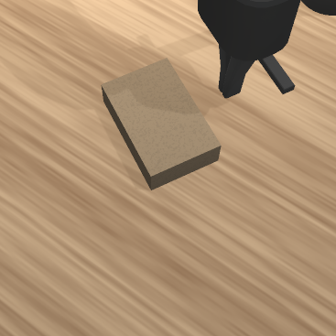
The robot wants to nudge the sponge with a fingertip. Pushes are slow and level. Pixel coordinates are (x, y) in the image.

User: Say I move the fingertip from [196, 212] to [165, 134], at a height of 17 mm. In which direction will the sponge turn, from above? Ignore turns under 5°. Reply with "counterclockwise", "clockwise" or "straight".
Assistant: straight
